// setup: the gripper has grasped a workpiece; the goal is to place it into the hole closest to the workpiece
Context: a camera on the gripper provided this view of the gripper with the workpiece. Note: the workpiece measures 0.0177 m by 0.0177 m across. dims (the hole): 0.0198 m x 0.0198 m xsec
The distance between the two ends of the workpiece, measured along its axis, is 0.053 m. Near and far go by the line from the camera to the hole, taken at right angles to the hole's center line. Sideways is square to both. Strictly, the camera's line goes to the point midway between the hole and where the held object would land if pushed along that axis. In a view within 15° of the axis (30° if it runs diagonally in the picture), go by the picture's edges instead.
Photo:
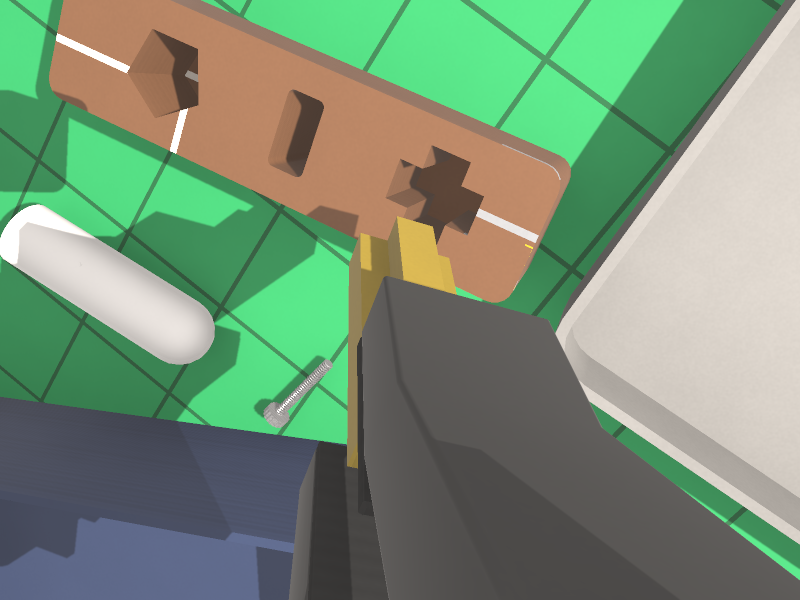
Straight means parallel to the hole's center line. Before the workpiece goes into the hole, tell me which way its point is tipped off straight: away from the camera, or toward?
Away
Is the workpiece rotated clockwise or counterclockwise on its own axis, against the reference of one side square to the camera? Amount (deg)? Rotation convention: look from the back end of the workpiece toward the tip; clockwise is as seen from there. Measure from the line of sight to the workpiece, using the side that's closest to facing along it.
24.2° clockwise
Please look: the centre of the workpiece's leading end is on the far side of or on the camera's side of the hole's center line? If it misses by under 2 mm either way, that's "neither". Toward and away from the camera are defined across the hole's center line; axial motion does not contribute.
far side
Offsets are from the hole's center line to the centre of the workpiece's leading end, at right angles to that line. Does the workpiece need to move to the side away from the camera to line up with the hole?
No
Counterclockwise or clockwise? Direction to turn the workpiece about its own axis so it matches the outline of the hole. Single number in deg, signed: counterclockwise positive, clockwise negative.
0.0
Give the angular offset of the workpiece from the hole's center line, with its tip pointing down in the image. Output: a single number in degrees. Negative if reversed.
-26.2
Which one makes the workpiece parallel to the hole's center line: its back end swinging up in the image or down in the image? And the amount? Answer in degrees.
26.2° up
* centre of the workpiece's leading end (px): [399, 259]
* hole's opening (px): [433, 197]
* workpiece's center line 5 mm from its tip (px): [400, 273]
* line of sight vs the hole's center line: 16.4°
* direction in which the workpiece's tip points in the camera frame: [-0.06, -0.56, 0.83]
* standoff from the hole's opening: 21.6 mm
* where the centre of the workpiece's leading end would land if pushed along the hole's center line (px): [428, 239]
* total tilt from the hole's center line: 27.2°
